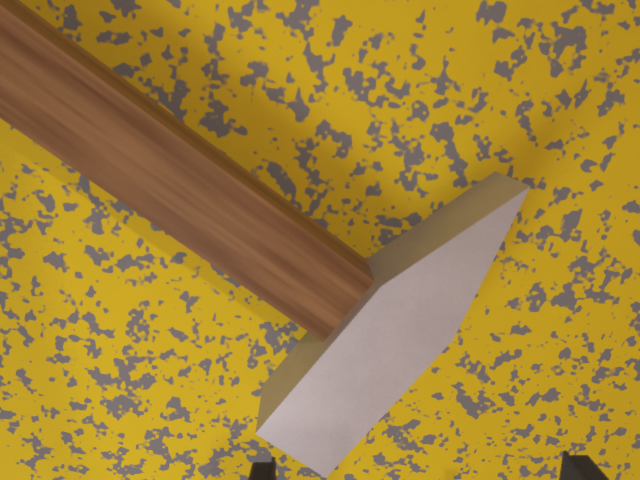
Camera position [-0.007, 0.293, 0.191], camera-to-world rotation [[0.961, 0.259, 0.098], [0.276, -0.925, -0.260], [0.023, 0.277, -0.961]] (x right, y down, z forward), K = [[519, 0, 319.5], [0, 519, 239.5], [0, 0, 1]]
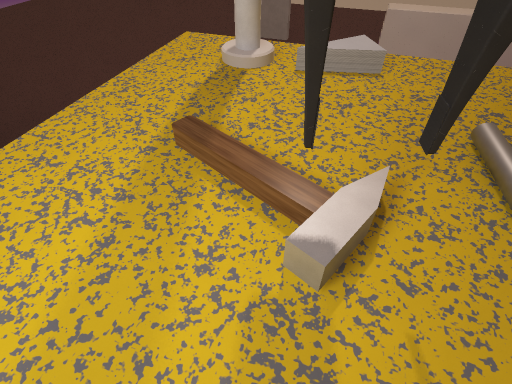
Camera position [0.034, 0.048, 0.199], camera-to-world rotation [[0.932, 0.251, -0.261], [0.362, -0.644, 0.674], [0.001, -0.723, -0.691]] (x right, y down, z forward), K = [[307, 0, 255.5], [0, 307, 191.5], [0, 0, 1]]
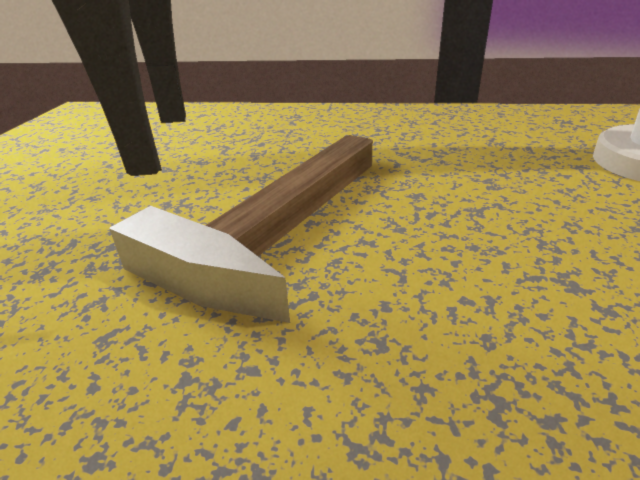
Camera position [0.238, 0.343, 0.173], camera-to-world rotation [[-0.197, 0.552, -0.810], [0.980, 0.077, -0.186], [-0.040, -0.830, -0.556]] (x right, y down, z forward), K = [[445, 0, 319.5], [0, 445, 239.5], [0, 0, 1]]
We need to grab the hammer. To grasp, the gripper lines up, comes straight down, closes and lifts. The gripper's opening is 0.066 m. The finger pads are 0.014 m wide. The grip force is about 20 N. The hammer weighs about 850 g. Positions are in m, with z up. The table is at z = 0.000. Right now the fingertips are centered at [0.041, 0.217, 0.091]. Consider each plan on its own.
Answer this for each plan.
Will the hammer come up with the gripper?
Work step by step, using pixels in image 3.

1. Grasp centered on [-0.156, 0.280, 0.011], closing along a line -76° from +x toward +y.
Open fingertips: [308, 149] and [377, 145]
Their height above the table: 0.011 m
Way in: clear.
The fingers overlap it by 0.013 m from their tips.
They meet a corner or a slope.
That's too steep for friction to hold.
Answer: No

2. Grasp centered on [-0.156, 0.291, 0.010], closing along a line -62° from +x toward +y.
Open fingertips: [322, 154] and [387, 143]
Their height above the table: 0.010 m
Way in: clear.
The fingers overlap it by 0.014 m from their tips.
They only catch its edge, so the first finger pushes it aside.
Answer: No
